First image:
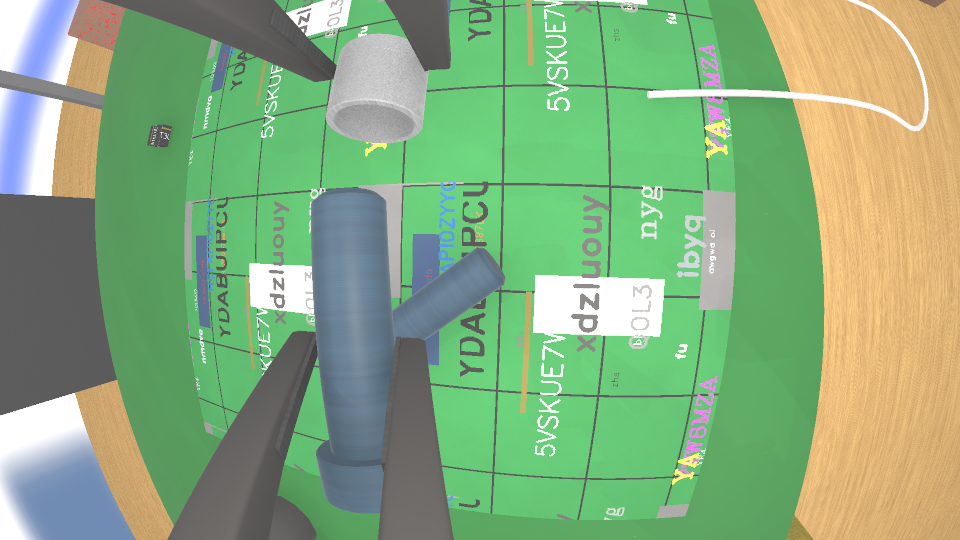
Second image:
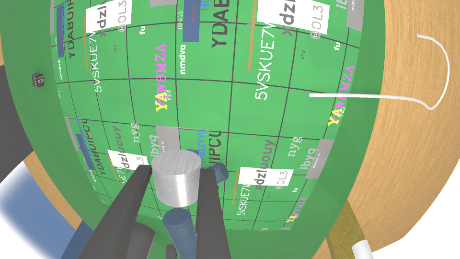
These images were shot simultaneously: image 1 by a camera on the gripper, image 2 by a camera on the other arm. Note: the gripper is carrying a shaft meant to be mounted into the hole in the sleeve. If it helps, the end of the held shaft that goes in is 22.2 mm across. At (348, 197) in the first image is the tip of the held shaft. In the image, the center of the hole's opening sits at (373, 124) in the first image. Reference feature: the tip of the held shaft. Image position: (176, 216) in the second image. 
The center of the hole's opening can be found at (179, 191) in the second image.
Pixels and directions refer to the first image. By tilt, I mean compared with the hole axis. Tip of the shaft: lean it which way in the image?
Right

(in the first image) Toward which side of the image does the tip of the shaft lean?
Left

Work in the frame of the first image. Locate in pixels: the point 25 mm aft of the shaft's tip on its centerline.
(351, 283)

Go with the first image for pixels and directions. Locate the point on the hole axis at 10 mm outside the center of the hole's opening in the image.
(369, 153)

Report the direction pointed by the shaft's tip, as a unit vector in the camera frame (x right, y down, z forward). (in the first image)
[-0.08, -0.99, 0.10]

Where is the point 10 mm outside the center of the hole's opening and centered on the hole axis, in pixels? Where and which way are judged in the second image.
(180, 202)

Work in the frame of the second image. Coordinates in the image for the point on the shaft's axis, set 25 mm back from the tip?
(183, 235)

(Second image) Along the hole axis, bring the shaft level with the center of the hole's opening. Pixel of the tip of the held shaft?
(172, 192)

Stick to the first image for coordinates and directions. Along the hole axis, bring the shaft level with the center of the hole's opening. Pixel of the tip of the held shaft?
(358, 123)
